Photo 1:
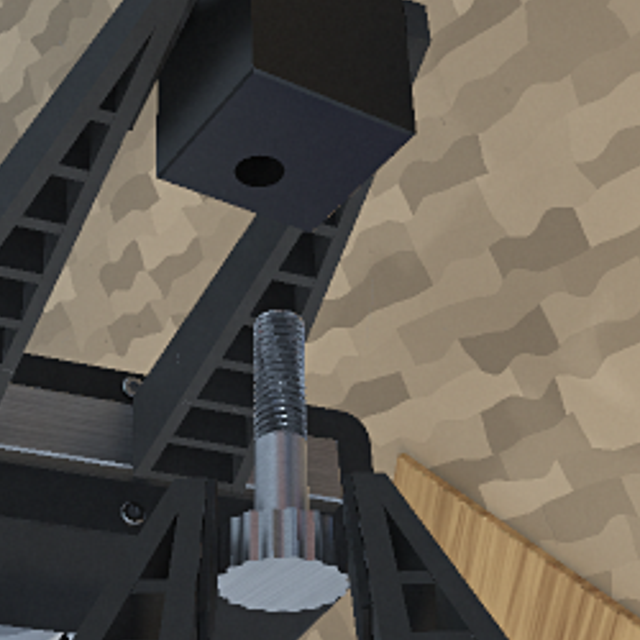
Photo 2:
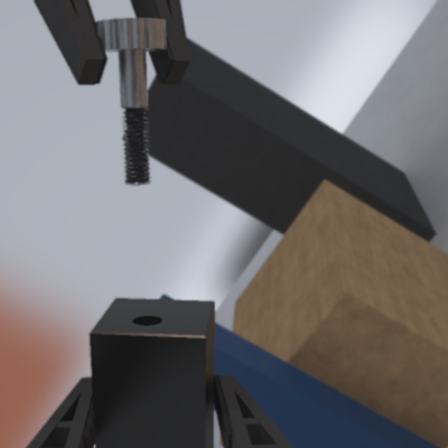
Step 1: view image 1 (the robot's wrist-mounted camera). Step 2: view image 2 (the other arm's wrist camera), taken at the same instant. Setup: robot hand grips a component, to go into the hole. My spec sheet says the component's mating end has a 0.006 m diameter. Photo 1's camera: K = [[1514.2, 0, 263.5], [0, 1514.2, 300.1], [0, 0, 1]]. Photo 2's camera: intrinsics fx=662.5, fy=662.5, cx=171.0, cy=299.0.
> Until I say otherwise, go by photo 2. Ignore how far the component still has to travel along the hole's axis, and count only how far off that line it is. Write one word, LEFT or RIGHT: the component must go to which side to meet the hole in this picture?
RIGHT

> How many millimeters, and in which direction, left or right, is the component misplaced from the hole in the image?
1.4 mm, left

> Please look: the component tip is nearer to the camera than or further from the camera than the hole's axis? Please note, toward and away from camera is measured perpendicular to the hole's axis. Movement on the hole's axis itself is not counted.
Further
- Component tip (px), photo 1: (279, 322)
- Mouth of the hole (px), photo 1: (259, 171)
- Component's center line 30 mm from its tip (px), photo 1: (282, 558)
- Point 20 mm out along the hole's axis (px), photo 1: (263, 296)
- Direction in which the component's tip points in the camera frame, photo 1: [-0.01, -0.83, 0.56]
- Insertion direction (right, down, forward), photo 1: [-0.03, -0.83, 0.56]
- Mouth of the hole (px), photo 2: (147, 320)
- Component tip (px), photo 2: (137, 183)
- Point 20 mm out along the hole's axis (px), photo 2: (145, 232)
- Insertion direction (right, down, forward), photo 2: [0.01, 0.95, 0.30]
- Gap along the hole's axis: 29.3 mm
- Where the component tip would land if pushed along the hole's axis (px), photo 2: (141, 309)
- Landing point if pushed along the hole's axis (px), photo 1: (272, 132)
